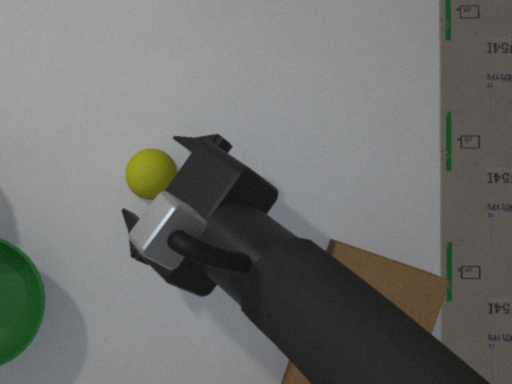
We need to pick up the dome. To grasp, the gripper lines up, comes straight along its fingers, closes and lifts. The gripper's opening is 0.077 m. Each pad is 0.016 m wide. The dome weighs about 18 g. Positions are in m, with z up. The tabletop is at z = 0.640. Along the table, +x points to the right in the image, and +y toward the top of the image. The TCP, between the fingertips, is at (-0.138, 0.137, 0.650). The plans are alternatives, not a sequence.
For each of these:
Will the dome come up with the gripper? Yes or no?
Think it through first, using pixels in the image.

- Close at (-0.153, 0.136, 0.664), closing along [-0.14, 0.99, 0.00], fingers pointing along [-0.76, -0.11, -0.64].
Open fingertips: (127, 134) and (139, 219)
Their height above the table: 0.024 m
Way in: clear.
The fingers overlap it by 0.010 m from their tips.
They meet a corner or a slope.
That's too steep for friction to hold.
Answer: No

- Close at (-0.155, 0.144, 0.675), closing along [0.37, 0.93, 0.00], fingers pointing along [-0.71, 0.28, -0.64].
Open fingertips: (112, 208) and (145, 126)
Their height above the table: 0.035 m
Way in: clear.
Between the pads: nothing. They close 0.007 m to the side of it.
Answer: No
